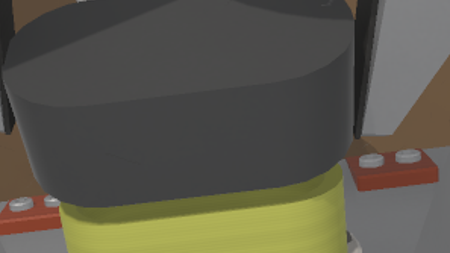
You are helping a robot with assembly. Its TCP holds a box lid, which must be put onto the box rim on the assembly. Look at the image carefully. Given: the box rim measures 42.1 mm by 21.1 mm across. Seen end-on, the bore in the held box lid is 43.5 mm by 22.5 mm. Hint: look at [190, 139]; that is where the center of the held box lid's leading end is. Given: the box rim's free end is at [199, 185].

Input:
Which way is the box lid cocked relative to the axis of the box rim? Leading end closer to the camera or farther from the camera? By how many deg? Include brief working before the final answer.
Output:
If it were straight, the box lid would be seen about 71° from end-on
It's seen about 52° from end-on
Its tail end leans 71 - 52 = 19° closer to the camera, so its leading end points farther from the camera
So: farther, 19 degrees

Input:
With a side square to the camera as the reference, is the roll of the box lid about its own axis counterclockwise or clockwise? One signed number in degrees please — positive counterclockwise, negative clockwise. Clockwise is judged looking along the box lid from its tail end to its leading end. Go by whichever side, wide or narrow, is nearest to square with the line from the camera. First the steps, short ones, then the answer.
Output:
Across its leading end, its midline runs from [34, 158] to [351, 120]
Square to the camera, that would run from [33, 164] to [349, 115]
So it's rolled about 3° clockwise
So: -3

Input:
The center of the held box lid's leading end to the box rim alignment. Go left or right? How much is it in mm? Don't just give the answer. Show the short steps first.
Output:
Leading end at [190, 139], box rim at [199, 185]
Gap along the axis ≈ 7.3 mm
Pushed straight on, it lands at [197, 185]
Its miss has a component of 1.7 px left
Scale that way ≈ 6.73 px/mm
Offset = 1.7 / 6.73 = 0.3 mm
So: right, 0.3 mm

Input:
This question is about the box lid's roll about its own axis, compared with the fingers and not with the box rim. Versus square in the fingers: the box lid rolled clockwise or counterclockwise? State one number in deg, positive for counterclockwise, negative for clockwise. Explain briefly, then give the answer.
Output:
Across its leading end, its midline runs from [34, 158] to [351, 120]
Square in the fingers, that would run from [35, 154] to [352, 124]
So it's rolled about 2° counterclockwise
So: 2

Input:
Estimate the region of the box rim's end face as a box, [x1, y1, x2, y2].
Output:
[59, 150, 342, 225]

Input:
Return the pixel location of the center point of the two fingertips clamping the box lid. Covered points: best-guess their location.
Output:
[183, 121]

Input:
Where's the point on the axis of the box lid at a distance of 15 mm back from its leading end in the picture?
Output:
[177, 52]

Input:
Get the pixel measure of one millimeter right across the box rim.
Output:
6.7

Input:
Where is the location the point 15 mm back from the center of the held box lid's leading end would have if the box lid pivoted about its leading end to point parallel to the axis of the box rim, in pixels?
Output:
[176, 37]
